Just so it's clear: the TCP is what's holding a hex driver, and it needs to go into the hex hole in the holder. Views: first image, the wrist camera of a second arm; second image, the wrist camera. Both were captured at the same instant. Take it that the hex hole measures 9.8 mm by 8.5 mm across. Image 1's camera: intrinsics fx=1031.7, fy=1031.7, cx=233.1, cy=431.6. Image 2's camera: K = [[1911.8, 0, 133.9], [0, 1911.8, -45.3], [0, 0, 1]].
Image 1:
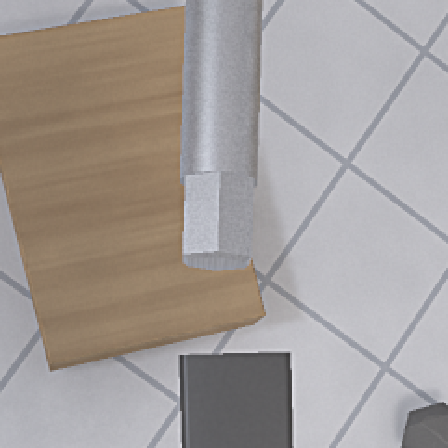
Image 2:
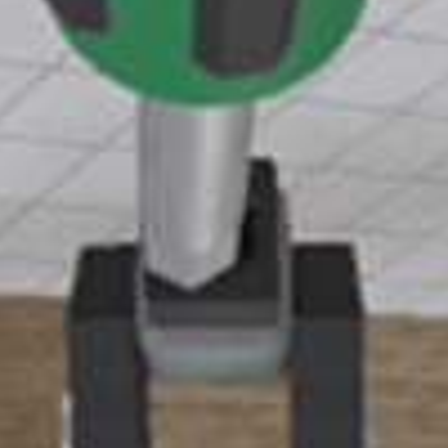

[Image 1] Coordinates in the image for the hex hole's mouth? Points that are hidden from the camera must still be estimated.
(235, 355)
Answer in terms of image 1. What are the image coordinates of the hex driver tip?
(216, 264)
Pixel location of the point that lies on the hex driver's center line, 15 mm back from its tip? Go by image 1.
(220, 141)
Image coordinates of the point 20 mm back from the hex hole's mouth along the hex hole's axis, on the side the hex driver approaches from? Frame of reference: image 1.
(230, 195)
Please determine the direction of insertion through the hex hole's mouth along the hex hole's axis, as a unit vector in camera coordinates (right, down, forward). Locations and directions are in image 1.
[0.03, 1.00, 0.04]
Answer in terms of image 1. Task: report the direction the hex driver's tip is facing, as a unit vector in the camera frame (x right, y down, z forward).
[-0.03, 1.00, -0.04]
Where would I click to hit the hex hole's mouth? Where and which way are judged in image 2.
(211, 228)
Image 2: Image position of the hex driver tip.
(188, 242)
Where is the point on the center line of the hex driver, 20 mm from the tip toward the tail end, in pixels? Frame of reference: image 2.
(192, 161)
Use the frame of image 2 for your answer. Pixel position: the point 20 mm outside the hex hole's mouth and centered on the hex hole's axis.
(206, 168)
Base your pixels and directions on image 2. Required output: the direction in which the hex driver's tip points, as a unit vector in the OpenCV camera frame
[0.00, 0.47, 0.88]
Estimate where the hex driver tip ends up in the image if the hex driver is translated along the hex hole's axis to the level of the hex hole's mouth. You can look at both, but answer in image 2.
(191, 271)
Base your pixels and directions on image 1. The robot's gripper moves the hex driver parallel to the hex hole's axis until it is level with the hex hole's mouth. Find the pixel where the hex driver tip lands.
(219, 354)
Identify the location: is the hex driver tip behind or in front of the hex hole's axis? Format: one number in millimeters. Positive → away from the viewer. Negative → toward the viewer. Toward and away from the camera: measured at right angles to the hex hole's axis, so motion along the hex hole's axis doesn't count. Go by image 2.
-4.2
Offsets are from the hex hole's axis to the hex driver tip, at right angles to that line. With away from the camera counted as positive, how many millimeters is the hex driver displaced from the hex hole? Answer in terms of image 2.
-4.2 mm
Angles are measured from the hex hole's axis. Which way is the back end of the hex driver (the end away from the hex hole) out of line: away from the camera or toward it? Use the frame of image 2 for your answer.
Away from the camera
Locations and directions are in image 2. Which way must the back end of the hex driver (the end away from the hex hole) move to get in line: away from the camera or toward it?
Toward it
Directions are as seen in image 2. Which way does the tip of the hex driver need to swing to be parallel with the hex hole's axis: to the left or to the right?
right
